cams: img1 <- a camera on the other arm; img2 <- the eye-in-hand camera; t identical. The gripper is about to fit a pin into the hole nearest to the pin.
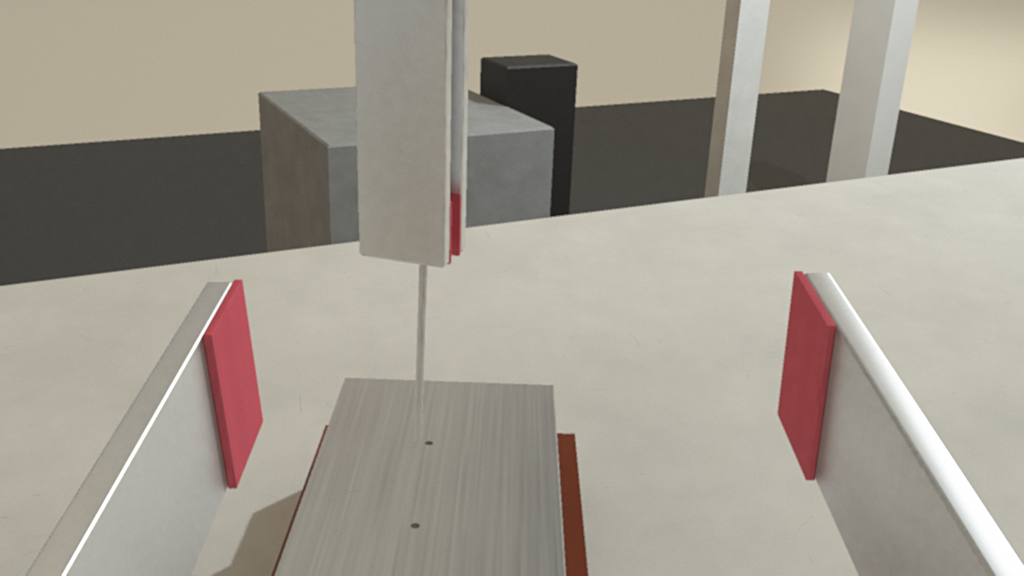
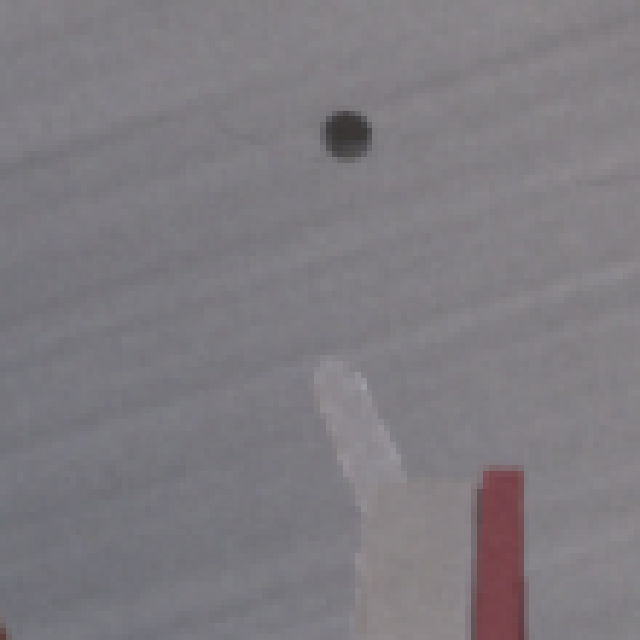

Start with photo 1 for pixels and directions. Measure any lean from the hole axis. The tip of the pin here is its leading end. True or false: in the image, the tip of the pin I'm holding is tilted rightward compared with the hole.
False
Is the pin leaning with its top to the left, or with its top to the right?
Top to the right
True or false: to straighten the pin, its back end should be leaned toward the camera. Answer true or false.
true
